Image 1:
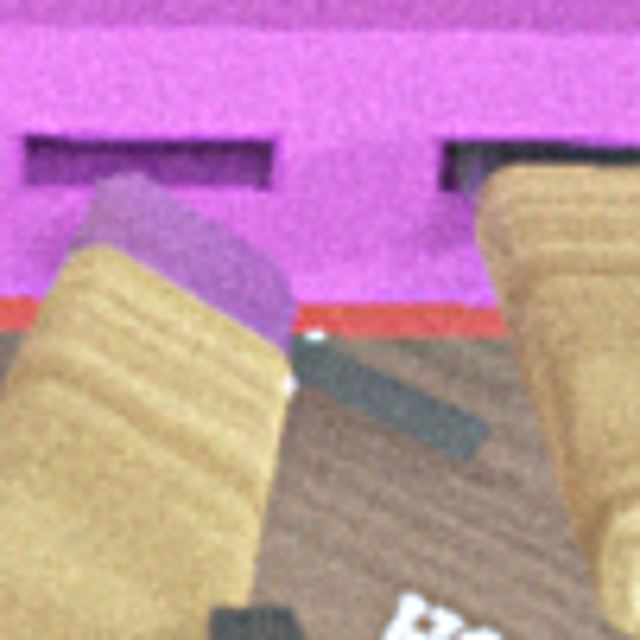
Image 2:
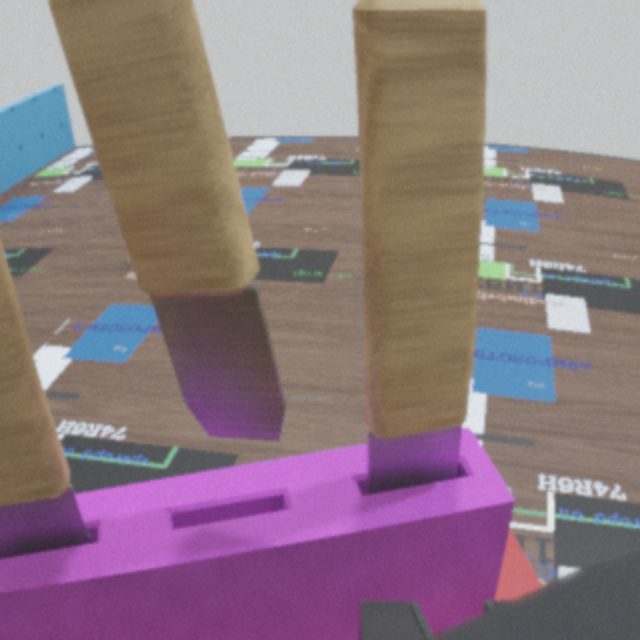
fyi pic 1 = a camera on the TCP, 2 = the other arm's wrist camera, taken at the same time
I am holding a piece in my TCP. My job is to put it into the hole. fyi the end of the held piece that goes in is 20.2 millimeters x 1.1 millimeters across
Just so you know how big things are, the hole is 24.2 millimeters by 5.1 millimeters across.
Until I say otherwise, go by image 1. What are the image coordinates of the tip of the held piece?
(205, 218)
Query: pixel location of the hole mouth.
(147, 165)
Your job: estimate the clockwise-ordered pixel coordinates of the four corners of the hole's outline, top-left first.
(21, 138), (275, 141), (273, 193), (20, 190)
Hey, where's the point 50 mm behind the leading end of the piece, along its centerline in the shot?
(143, 414)
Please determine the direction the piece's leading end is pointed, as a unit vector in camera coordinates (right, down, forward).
[0.16, -0.40, 0.90]
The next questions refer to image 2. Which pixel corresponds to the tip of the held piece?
(244, 438)
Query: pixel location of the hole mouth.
(228, 508)
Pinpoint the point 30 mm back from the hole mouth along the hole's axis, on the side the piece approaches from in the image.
(208, 387)
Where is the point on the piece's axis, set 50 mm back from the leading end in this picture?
(174, 194)
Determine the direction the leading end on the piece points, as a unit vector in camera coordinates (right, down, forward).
[0.21, 0.73, 0.65]
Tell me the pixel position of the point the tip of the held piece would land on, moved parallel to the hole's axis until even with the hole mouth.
(252, 503)
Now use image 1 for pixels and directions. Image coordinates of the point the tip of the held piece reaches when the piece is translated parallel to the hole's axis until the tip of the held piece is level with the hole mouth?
(201, 164)
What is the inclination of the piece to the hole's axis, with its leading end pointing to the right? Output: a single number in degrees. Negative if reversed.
7
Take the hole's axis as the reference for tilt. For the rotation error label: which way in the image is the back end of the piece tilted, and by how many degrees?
Left, 7°
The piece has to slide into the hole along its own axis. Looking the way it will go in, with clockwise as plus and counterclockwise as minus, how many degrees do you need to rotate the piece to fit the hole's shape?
-29°
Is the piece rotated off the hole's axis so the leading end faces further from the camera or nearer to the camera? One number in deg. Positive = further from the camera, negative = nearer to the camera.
1
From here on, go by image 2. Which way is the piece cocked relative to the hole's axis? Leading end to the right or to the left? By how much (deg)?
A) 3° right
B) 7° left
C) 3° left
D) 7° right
D
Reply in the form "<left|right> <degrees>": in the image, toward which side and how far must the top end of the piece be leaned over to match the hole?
right 7
